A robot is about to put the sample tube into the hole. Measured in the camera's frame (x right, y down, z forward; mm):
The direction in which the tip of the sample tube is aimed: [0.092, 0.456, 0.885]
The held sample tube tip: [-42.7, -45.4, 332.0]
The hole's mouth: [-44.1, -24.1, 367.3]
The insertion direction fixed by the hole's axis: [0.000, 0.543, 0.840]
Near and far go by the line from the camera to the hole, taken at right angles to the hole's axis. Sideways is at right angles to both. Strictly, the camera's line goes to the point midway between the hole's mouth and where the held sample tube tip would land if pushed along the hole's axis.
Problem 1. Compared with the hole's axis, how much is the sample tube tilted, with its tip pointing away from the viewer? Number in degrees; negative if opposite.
5
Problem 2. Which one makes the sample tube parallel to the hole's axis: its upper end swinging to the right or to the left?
Right
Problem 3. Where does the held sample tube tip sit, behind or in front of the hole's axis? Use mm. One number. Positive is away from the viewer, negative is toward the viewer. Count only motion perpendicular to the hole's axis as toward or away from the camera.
-1.5
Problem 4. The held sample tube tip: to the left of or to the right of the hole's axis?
Right
